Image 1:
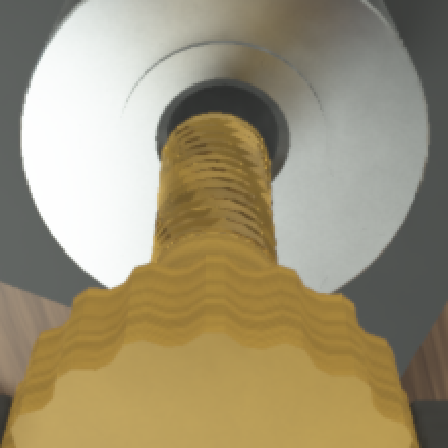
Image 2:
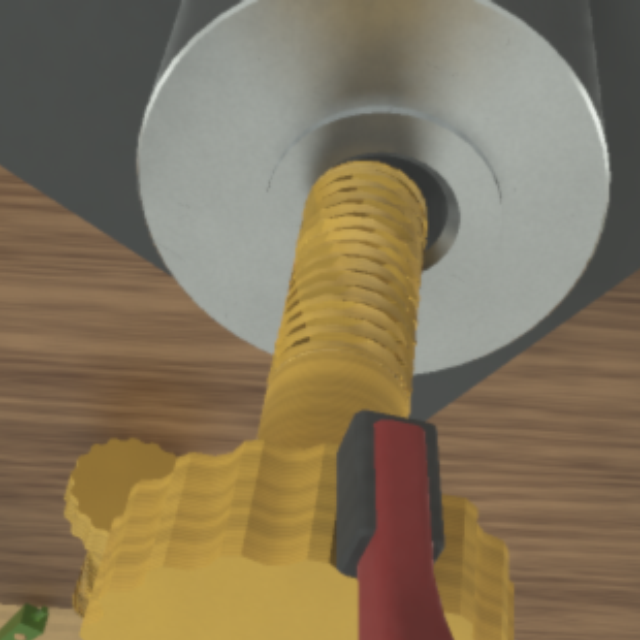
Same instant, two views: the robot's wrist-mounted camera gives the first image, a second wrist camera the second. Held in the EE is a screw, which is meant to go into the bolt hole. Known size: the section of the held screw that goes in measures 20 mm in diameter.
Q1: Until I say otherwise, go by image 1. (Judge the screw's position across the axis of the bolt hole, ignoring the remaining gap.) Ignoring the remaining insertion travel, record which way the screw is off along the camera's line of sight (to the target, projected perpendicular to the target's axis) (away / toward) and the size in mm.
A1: Away, 3 mm
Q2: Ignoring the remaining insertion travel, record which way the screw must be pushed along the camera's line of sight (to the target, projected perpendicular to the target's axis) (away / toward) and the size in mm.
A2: Toward, 3 mm
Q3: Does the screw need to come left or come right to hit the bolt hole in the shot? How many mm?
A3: Right, 1 mm
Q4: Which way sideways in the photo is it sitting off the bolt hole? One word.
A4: left
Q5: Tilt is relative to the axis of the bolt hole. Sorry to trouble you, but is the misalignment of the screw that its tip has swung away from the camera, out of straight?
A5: No
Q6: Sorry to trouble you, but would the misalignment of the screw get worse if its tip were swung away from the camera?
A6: No
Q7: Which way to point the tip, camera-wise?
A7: Away from the camera.
